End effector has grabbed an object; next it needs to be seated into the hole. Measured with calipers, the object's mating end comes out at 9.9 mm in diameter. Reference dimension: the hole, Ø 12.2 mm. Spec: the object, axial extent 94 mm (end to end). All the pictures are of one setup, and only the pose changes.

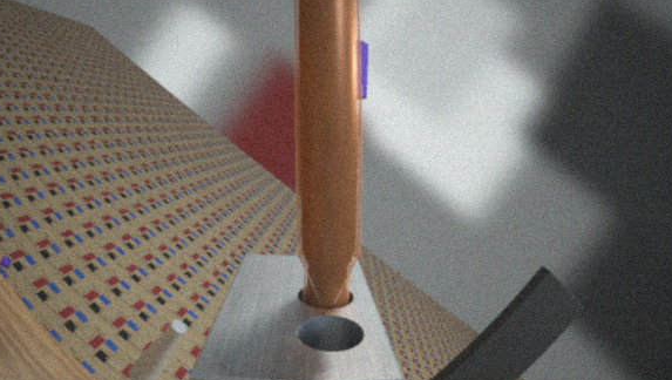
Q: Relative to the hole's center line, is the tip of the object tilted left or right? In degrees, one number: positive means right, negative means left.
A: 3

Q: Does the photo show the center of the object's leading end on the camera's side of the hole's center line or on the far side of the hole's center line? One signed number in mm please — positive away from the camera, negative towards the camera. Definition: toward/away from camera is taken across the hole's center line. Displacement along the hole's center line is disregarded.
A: -1.4
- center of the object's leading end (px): (328, 301)
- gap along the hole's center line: 7.0 mm

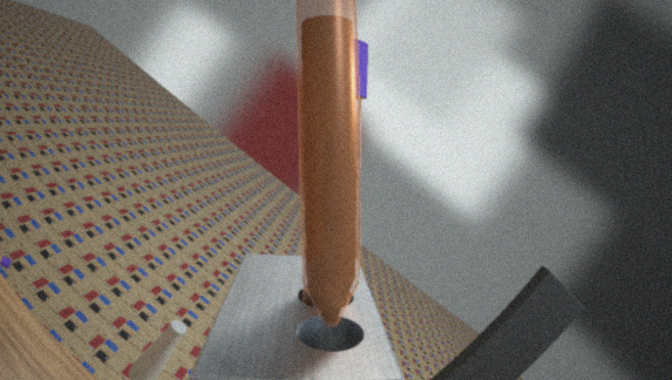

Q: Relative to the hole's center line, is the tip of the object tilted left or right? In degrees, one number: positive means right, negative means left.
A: 4

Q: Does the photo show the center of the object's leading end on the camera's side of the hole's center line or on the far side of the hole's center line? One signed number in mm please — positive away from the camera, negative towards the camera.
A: 1.5
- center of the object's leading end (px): (330, 323)
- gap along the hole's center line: 0.8 mm

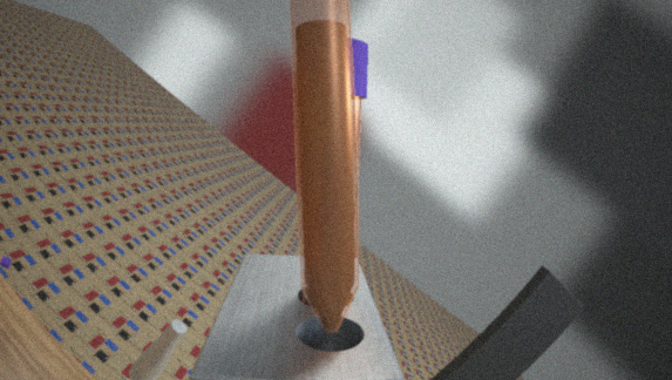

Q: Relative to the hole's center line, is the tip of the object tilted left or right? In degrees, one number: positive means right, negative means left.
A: 5

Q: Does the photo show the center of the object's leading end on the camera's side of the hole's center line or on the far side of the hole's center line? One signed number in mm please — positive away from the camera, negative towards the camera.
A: 0.3
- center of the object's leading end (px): (330, 330)
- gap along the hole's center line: 0.3 mm

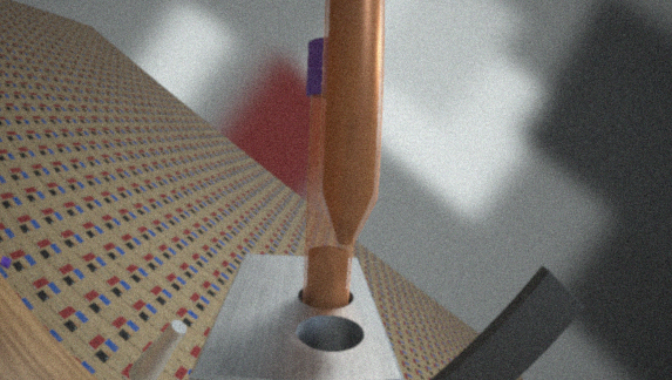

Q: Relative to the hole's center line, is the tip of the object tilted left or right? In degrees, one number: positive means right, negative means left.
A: 0

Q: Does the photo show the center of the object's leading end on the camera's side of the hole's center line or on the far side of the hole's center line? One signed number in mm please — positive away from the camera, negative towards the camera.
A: 2.6
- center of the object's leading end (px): (344, 247)
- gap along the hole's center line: 15.5 mm

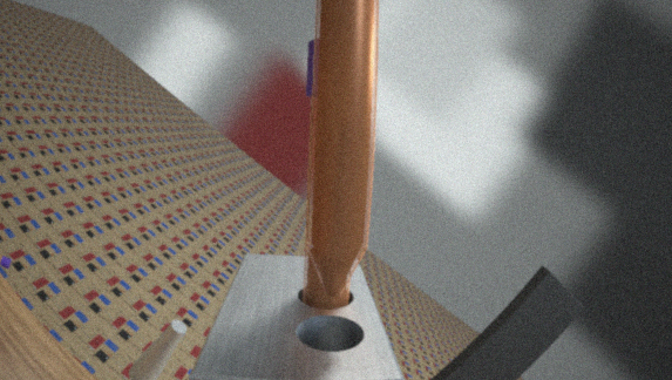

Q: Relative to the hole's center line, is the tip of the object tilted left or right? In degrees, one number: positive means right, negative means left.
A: 0

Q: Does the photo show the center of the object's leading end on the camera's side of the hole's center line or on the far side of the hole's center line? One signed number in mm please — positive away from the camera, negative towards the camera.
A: 0.0
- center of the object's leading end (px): (333, 293)
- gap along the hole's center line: 8.0 mm

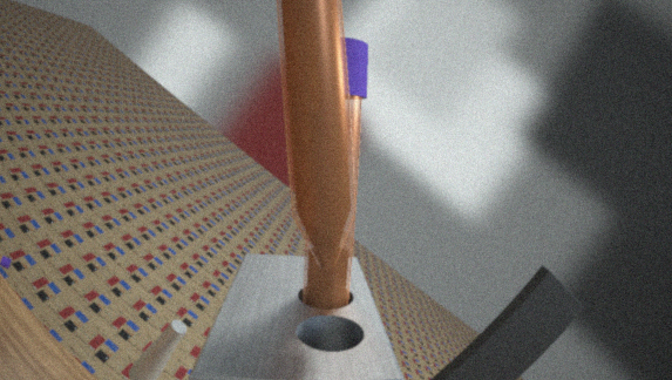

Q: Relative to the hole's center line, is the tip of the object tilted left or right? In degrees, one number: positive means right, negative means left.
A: 6

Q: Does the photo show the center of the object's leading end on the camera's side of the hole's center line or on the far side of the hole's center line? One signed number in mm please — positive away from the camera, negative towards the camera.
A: -0.7
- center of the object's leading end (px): (327, 265)
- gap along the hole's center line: 13.4 mm

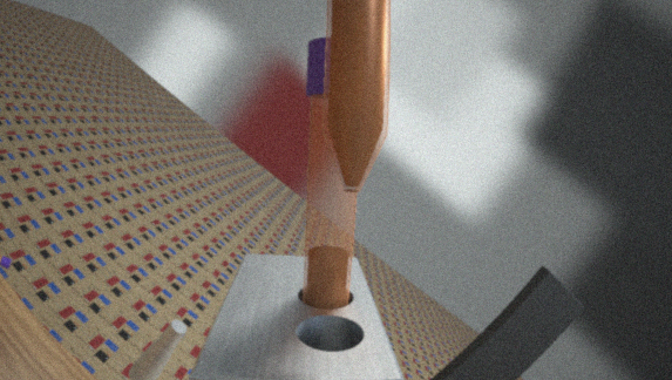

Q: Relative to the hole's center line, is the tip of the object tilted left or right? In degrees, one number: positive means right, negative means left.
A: 0

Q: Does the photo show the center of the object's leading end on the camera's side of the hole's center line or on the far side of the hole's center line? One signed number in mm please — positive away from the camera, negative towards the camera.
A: -0.7
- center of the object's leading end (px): (351, 190)
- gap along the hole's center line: 26.0 mm

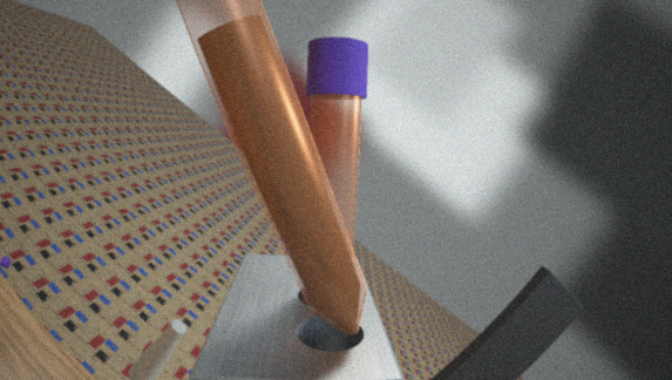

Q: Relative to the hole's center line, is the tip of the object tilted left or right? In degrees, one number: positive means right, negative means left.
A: 20
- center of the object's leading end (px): (351, 330)
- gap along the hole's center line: 0.7 mm
